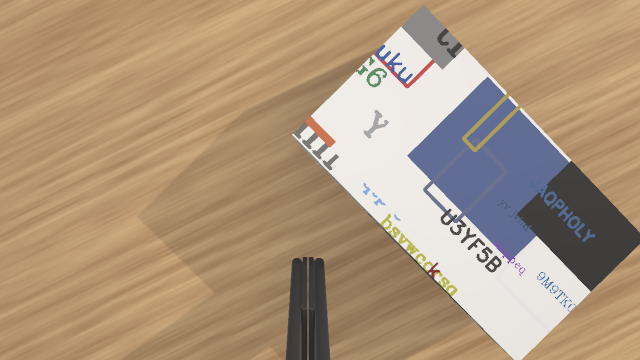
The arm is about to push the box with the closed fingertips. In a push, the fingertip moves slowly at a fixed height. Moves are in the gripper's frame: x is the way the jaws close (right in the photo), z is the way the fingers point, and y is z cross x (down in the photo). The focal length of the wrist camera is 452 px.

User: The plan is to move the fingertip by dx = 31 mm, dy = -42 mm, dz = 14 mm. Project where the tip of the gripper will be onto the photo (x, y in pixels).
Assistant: [407, 150]

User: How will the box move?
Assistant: It slides, and turns clockwise by about 35° (seen from above).

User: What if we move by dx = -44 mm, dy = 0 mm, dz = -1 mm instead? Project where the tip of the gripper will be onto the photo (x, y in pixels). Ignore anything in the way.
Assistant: [164, 293]

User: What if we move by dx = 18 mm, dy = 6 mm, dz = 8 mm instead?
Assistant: [362, 289]
